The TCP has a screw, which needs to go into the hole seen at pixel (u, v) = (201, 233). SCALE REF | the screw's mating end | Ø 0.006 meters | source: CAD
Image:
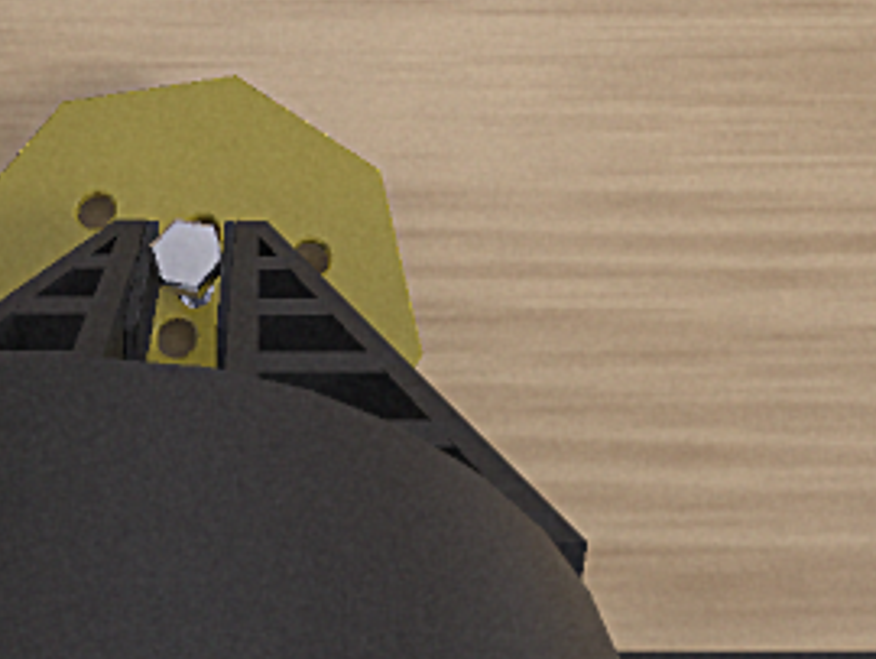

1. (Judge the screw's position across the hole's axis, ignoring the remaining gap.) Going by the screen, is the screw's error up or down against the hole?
The error is down on the screen.
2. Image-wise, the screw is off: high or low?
Low
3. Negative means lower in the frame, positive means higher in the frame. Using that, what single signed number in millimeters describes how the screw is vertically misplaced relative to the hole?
-9.5 mm
